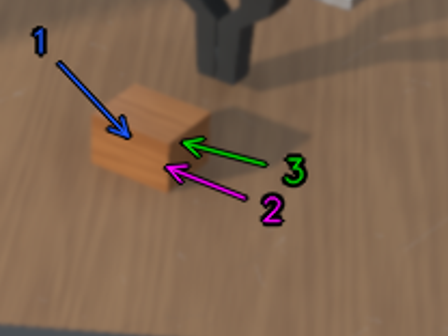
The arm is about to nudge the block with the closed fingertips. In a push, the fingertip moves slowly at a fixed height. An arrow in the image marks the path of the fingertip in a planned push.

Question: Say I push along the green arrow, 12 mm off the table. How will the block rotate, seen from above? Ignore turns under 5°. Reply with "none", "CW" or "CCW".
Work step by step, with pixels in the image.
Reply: The push goes from (264, 164) to (184, 142).
In the image, it goes mostly left.
The center of mass is at (150, 137).
The push's line passes through the center of mass.
Pushing left, through the center of mass, slides it with almost no turn.
Answer: none
